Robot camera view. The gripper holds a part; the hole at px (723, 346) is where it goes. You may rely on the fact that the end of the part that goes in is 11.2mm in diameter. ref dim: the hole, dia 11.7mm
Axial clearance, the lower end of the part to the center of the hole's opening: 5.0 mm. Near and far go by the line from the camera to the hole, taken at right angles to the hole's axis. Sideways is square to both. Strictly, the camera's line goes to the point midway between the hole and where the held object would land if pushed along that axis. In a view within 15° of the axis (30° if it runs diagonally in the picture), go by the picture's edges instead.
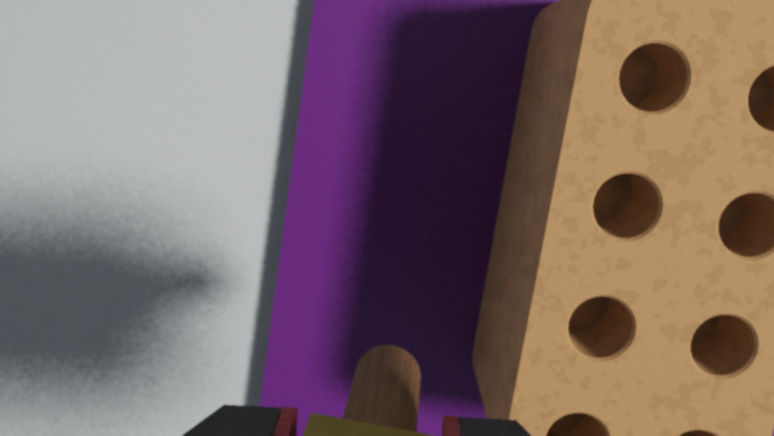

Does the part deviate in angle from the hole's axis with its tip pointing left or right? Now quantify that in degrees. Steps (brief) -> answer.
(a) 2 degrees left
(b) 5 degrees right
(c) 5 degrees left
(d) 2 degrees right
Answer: Tip at [388, 375]
10 mm back along its center line: [382, 409]
If it were straight, that would be at [386, 408]
The difference has a component of 4.8 px left
At about 6.35 px/mm, that's 4.8 / 6.35 = 0.8 mm
Its tail end leans asin(0.8 / 10) = 5° that way, so its tip points right
Answer: b
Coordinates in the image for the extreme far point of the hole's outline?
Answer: [737, 372]
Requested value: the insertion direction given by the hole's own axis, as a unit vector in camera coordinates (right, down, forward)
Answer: [-0.01, -0.13, 0.99]
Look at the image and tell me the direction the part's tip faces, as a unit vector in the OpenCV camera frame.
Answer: [0.07, -0.15, 0.99]
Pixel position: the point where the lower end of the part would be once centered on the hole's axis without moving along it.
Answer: [739, 360]
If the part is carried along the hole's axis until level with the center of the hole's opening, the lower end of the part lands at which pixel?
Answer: [388, 361]
